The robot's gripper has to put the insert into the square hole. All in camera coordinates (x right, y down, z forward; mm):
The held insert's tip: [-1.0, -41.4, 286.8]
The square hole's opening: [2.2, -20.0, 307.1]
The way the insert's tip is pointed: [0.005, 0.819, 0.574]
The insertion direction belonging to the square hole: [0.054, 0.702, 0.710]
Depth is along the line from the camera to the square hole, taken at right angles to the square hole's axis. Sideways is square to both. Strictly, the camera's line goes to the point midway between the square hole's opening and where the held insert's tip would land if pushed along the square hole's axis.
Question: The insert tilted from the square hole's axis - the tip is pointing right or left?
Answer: Left
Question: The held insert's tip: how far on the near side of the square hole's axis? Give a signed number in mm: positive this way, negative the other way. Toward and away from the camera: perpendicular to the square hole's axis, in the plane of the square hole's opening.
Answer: -1.0
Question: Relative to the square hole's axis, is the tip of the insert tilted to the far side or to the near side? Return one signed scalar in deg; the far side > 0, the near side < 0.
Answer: -10.2
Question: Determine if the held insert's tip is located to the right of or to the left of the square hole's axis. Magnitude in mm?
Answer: 1.6 mm left
